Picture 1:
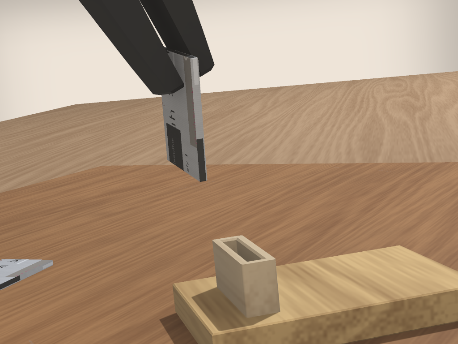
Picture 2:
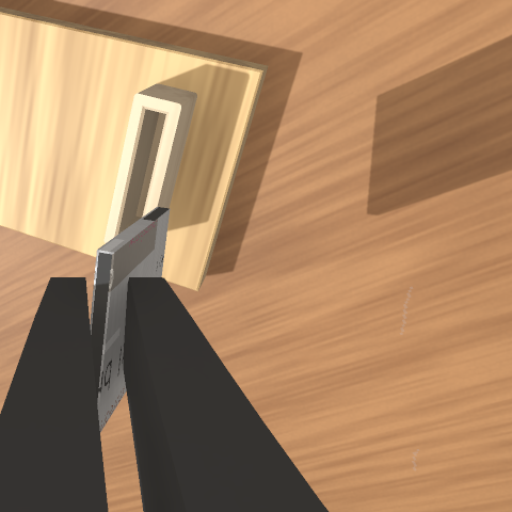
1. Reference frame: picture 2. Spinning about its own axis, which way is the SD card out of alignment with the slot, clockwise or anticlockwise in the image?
It's out anticlockwise.

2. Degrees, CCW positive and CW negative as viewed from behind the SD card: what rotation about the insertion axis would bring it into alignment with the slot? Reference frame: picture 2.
-9°

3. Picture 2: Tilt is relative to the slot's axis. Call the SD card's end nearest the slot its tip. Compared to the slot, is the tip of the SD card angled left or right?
Left.

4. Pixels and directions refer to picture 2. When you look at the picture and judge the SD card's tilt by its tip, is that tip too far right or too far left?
The tip is too far left.

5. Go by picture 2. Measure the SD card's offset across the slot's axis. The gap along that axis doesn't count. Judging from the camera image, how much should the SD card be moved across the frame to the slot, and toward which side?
9.5 mm toward the left

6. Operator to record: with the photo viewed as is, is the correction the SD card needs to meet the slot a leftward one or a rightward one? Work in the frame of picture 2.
Leftward

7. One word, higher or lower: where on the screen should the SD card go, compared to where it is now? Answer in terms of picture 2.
higher

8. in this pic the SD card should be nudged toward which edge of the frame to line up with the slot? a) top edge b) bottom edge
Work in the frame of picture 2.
a

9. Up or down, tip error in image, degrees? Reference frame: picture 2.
Down 9°

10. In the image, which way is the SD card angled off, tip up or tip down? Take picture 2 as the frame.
Tip down
